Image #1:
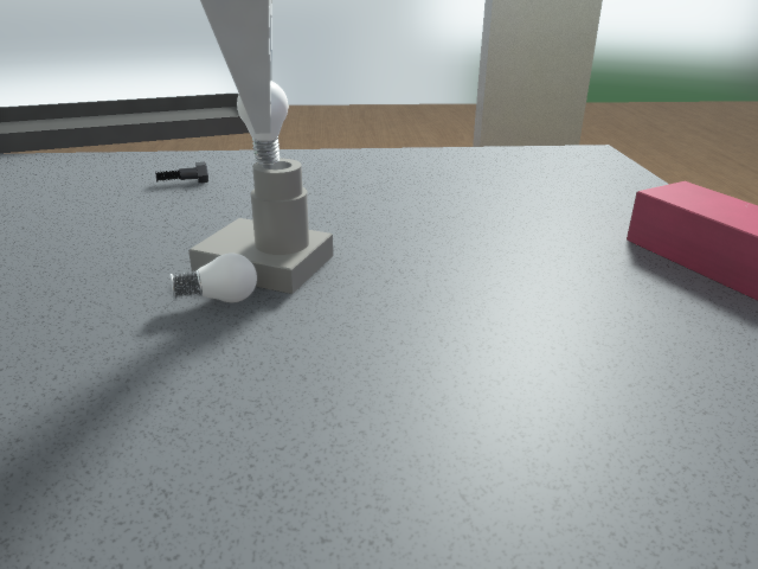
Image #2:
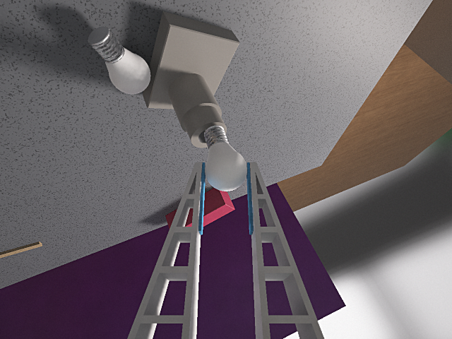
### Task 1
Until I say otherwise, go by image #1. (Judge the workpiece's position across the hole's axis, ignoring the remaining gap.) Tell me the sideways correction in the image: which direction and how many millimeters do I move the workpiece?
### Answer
Right, 4.4 mm

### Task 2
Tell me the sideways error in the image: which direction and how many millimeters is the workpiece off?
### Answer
Left, 4.4 mm

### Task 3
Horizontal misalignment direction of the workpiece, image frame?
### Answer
left

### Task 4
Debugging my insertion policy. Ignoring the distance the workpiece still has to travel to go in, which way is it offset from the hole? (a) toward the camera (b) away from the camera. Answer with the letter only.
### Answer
b

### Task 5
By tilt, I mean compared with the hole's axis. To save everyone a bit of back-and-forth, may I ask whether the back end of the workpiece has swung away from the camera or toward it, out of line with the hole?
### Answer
Toward

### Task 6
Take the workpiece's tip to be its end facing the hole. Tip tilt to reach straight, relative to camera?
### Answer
7° toward the camera.

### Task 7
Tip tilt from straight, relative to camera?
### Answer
7° away from the camera.
